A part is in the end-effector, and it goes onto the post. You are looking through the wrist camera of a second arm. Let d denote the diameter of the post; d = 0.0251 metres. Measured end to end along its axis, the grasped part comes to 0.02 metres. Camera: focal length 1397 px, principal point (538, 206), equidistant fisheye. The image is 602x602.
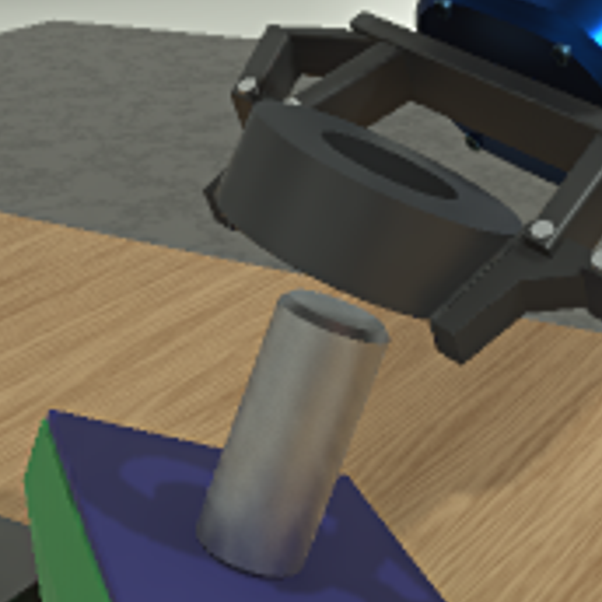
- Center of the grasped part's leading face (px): (349, 252)
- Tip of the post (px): (337, 309)
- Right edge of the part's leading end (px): (481, 312)
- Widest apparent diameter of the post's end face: 100 px
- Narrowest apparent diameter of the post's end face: 22 px
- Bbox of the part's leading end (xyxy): [215, 186, 481, 324]
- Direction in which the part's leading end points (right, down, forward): [-0.43, 0.89, 0.16]
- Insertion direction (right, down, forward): [-0.37, 0.92, 0.10]
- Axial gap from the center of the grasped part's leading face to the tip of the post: 12 mm
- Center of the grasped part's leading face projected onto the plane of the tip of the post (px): (329, 304)
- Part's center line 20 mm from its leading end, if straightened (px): (383, 163)
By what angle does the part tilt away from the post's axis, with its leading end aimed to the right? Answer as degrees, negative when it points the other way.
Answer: -4
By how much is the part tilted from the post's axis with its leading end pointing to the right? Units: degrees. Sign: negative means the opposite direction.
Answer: -4
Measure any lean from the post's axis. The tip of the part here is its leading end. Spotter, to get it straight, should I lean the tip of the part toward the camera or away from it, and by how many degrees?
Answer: Toward the camera, 4°
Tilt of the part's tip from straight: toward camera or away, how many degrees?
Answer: Away, 4°
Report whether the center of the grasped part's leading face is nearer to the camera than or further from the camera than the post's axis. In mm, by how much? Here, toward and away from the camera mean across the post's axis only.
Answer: Unclear from this view: probably between 7 mm nearer and 8 mm further. A closer look or another angle would help.
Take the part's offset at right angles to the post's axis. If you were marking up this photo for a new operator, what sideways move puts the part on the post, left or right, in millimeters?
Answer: Right, 2 mm
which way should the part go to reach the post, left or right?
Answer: right
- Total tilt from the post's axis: 5°
